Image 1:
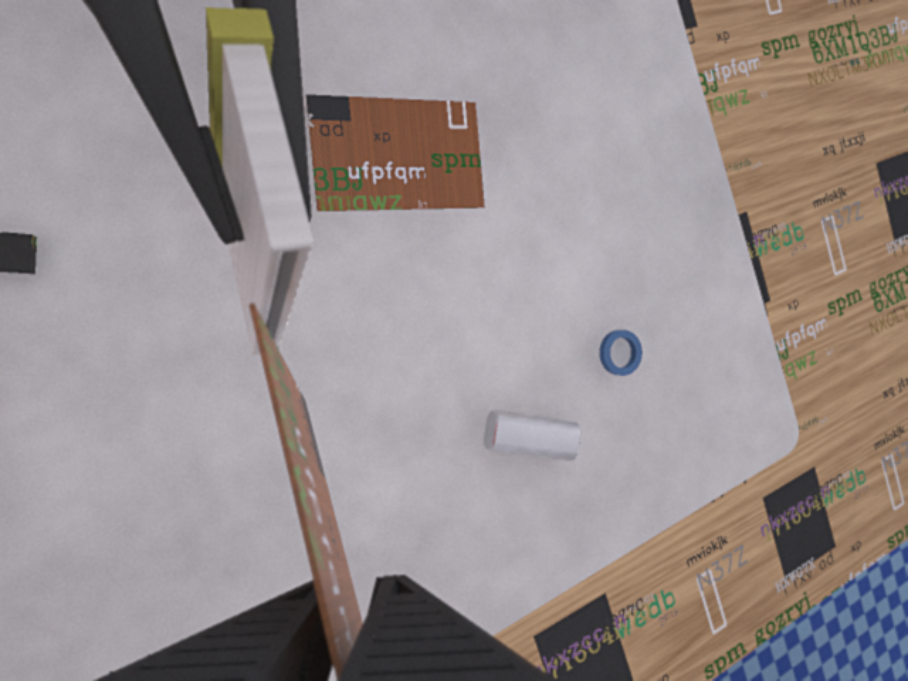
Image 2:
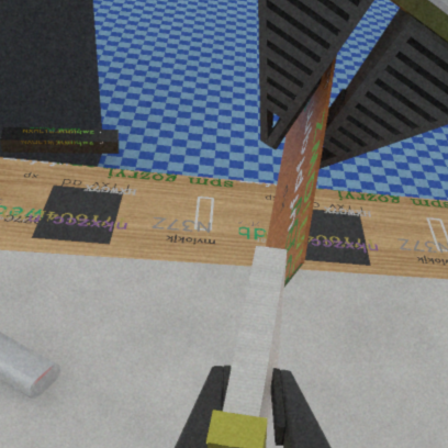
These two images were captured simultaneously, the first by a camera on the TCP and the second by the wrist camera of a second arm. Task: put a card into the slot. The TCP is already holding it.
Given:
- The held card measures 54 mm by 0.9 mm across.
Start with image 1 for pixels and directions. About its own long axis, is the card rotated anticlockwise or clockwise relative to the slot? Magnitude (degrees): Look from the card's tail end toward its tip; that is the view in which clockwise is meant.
Anticlockwise, 14°
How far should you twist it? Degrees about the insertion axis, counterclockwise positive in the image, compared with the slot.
-14
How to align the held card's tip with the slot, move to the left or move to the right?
Right
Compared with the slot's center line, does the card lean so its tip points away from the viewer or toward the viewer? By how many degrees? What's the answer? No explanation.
Away, 10°
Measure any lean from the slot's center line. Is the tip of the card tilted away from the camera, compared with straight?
Yes
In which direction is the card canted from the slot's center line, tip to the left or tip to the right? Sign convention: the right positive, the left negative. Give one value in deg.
-1
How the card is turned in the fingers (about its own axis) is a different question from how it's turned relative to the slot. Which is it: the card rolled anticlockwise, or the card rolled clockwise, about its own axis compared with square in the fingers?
Clockwise
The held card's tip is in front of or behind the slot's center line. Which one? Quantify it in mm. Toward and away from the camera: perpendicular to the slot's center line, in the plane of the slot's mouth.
Behind, 6.6 mm
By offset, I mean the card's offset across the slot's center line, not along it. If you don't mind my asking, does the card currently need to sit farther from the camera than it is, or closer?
closer
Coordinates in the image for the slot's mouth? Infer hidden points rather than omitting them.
(276, 312)
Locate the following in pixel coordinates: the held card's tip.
(283, 362)
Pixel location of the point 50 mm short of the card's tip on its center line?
(348, 625)
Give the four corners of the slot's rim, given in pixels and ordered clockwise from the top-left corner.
(283, 253), (300, 251), (272, 350), (260, 352)
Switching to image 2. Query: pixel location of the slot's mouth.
(269, 315)
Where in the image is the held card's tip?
(273, 299)
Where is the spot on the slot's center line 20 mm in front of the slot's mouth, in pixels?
(280, 248)
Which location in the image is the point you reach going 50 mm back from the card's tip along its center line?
(301, 139)
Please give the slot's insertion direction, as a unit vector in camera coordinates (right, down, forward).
[-0.14, 0.84, -0.52]
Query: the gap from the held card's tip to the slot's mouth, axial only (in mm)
8.3 mm
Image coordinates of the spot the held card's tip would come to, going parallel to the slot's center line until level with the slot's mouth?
(268, 328)
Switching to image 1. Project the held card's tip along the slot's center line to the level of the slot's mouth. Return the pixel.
(274, 323)
